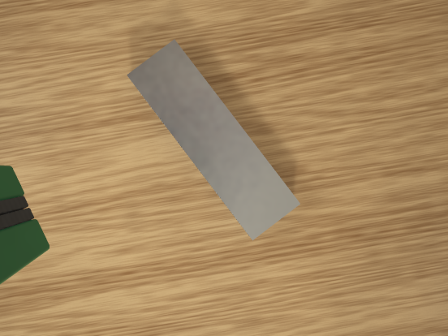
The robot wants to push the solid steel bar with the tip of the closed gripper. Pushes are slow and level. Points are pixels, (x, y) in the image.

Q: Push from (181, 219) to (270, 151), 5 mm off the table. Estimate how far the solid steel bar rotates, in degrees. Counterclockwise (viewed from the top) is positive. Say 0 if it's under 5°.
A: 44
